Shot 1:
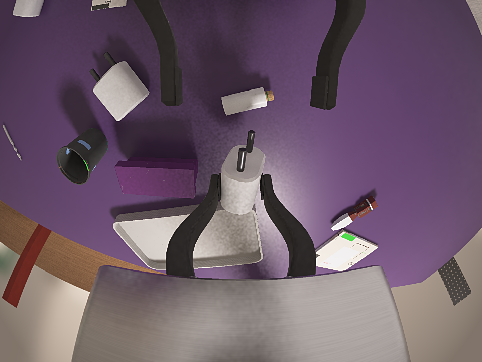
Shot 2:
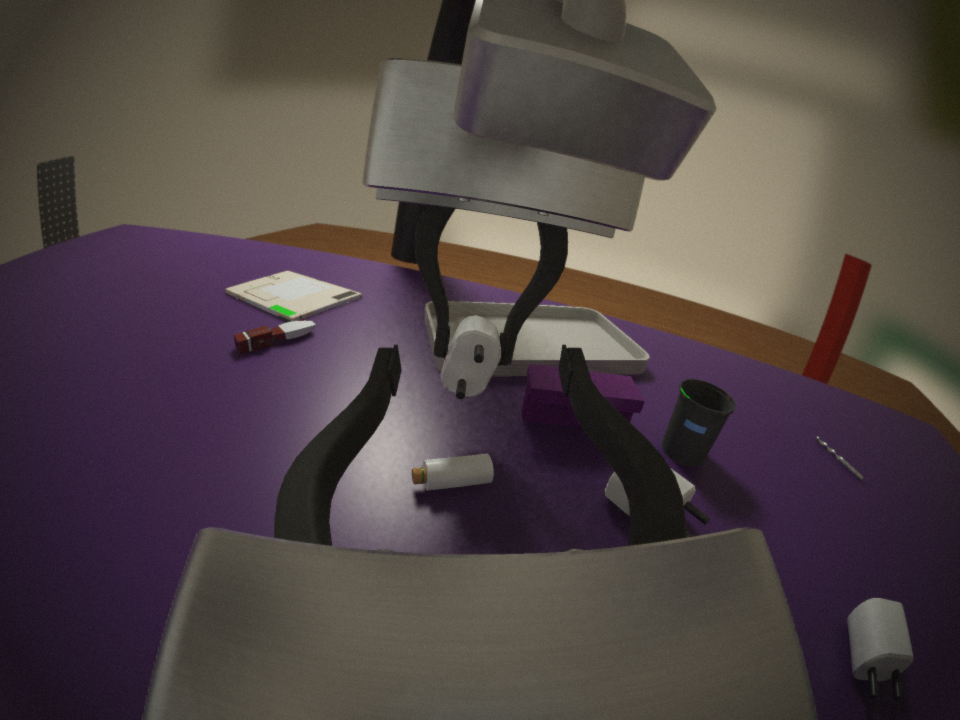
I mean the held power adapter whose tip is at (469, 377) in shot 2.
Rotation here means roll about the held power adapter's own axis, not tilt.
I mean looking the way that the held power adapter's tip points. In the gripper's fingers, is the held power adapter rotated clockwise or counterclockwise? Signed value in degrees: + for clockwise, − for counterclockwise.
-17
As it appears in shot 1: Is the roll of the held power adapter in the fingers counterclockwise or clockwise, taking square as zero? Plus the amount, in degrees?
Clockwise, 17 degrees
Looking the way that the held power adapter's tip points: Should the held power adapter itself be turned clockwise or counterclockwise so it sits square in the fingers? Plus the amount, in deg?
Clockwise, 17 degrees
